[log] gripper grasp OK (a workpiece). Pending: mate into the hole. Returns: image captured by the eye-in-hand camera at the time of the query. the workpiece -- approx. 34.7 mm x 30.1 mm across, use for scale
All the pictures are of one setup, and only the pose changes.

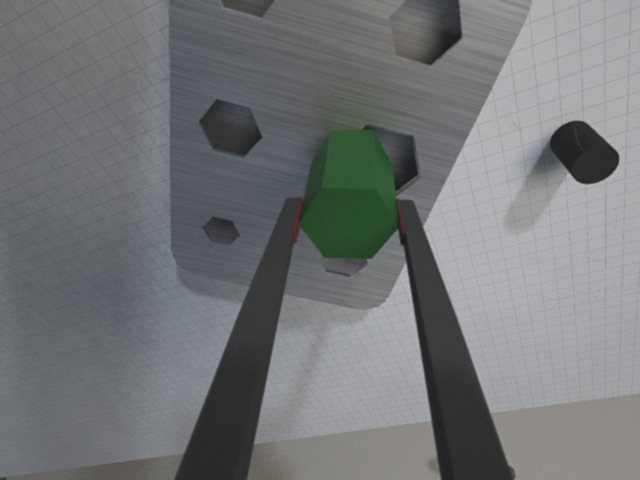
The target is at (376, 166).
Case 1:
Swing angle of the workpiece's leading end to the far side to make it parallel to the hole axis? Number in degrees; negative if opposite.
0.0
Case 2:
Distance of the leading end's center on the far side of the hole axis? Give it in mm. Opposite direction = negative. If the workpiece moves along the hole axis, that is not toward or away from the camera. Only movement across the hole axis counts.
-2.2
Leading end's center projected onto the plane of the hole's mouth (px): (351, 162)

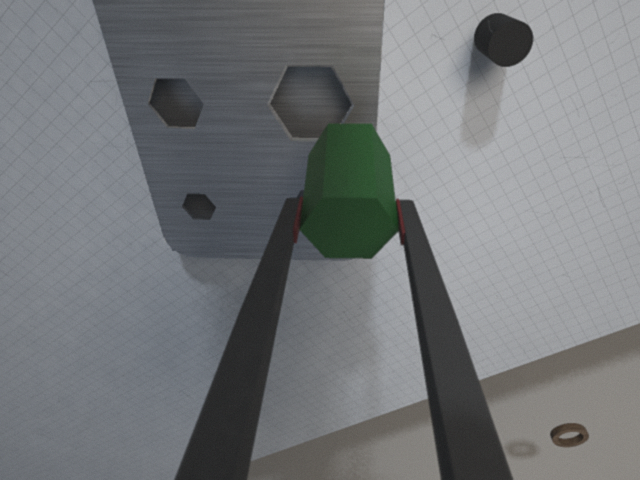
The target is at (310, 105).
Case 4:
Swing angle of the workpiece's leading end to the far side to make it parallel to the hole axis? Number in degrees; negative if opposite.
11.1
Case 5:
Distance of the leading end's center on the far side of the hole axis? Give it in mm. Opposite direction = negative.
9.7
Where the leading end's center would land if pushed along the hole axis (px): (349, 131)

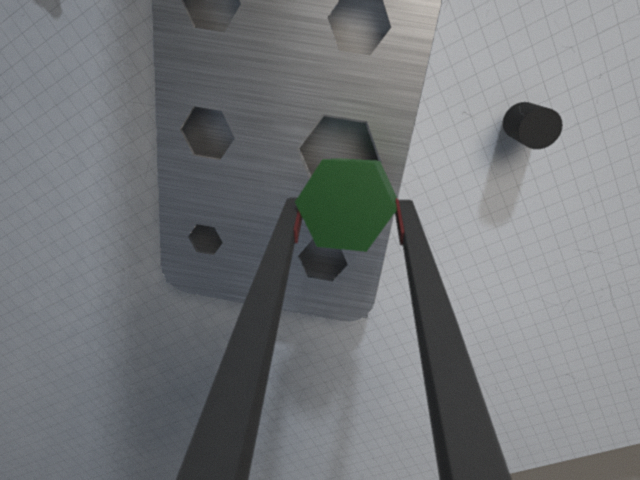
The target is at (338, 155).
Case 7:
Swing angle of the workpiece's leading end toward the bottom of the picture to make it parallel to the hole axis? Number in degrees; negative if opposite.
-12.4
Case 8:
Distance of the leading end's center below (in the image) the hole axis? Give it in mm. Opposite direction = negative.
13.4
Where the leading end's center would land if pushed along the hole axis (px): (358, 183)
